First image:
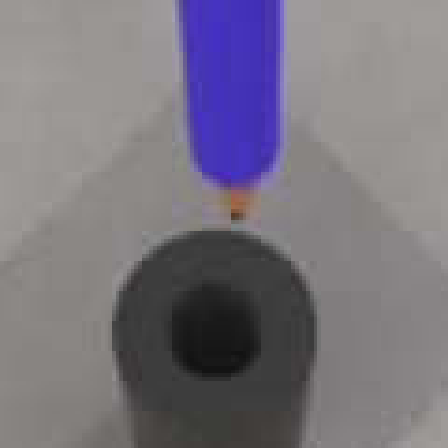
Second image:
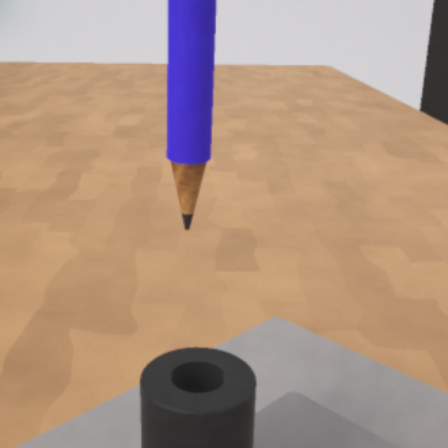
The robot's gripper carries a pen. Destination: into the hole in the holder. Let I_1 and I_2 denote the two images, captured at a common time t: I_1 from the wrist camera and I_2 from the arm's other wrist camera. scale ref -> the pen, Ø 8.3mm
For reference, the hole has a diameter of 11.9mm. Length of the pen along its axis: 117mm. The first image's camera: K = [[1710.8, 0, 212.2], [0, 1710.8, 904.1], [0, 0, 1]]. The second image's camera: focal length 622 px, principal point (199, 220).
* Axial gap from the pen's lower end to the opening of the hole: 33.5 mm
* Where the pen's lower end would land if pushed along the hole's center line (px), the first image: (235, 331)
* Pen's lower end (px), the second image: (187, 229)
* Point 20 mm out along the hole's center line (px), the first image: (213, 268)
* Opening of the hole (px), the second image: (198, 376)
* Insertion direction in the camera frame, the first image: [0.01, 0.01, 1.00]
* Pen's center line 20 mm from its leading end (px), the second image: (189, 130)
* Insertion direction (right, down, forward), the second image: [-0.01, 0.94, 0.33]
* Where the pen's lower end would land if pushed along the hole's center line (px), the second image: (186, 376)
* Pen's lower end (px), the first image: (236, 218)
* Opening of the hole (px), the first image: (215, 330)
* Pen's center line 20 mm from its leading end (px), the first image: (233, 114)

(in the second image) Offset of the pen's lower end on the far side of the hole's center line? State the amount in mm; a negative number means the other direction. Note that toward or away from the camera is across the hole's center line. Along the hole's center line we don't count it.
+0.1

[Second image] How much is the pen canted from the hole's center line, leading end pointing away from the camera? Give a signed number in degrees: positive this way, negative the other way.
+4

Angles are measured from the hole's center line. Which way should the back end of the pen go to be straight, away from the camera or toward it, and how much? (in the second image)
Away from the camera, 4 degrees.
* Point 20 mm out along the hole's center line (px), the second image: (199, 292)

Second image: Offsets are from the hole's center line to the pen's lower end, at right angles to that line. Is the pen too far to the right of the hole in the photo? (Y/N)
N

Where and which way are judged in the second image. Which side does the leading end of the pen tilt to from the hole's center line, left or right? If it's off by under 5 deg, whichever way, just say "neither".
neither
